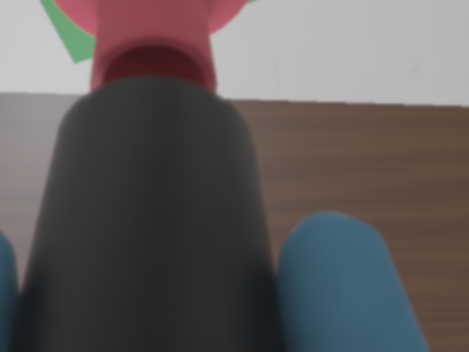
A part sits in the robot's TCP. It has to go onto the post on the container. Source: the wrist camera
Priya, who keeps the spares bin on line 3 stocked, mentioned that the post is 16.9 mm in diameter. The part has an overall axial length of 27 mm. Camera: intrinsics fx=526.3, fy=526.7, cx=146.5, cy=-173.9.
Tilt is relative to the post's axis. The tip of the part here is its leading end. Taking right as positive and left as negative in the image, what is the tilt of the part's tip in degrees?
3°
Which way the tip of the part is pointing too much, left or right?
It points too much to the right.
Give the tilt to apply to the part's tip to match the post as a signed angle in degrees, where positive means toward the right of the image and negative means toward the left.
-3°
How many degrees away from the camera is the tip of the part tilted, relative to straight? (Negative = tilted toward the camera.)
-4°
